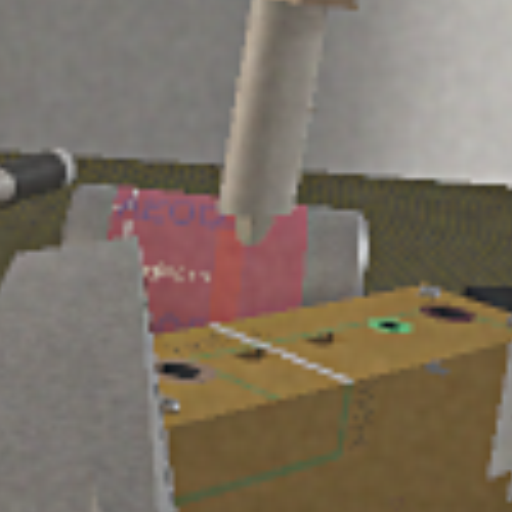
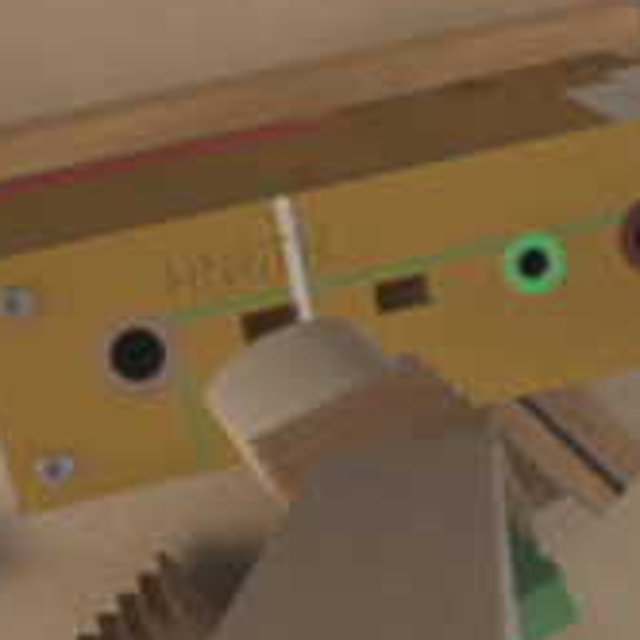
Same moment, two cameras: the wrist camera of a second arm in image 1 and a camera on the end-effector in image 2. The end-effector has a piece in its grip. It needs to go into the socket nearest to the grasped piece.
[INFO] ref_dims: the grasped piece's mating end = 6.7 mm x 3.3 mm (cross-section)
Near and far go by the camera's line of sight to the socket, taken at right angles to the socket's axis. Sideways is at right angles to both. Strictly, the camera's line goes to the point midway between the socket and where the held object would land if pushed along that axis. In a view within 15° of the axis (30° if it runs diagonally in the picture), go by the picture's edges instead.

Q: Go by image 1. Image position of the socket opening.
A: (257, 354)
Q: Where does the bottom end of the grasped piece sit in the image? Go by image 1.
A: (250, 242)
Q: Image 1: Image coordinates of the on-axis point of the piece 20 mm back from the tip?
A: (271, 119)
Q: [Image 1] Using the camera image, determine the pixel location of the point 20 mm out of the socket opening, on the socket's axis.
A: (270, 235)
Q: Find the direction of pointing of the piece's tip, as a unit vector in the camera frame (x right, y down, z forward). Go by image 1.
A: [-0.15, 0.97, 0.20]
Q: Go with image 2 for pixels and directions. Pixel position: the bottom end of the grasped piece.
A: (271, 353)
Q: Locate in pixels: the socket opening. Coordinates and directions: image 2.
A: (272, 323)
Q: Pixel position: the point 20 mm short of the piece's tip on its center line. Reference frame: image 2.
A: (314, 401)
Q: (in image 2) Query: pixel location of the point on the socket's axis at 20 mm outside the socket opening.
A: (298, 365)
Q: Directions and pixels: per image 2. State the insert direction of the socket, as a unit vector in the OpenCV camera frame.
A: [-0.23, -0.31, 0.92]
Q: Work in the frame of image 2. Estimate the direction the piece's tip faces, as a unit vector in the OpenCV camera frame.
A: [-0.30, -0.31, 0.90]
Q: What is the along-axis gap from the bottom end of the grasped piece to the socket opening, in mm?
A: 19
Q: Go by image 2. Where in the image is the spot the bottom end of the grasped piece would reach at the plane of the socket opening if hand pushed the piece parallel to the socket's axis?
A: (248, 314)
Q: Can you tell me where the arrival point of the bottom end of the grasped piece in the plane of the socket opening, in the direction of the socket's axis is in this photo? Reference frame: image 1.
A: (238, 353)
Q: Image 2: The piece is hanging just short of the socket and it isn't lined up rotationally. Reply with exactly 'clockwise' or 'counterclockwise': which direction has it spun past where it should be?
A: counterclockwise
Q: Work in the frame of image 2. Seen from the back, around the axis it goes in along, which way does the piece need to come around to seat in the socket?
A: Clockwise
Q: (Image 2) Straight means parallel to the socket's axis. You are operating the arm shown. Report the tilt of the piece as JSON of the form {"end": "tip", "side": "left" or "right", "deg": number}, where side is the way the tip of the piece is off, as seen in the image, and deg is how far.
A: {"end": "tip", "side": "left", "deg": 3.7}
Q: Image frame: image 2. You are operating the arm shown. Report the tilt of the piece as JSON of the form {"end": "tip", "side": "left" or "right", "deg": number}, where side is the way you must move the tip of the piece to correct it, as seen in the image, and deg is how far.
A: {"end": "tip", "side": "right", "deg": 3.7}
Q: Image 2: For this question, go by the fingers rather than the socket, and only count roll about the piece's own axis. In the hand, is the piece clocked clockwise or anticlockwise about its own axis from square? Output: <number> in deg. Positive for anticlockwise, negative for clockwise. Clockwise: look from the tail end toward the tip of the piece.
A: 12.5
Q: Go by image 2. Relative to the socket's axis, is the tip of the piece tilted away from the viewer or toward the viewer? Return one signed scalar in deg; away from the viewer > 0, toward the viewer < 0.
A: -2.5
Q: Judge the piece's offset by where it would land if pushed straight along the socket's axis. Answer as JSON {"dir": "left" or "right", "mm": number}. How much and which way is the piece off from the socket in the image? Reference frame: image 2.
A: {"dir": "left", "mm": 2}
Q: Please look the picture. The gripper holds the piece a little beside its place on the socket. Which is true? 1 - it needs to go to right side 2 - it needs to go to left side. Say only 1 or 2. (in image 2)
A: 1
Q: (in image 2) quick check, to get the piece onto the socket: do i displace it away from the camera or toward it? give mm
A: away from the camera, 3 mm
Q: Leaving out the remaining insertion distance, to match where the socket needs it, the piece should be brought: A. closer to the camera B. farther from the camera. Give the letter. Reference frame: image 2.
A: B
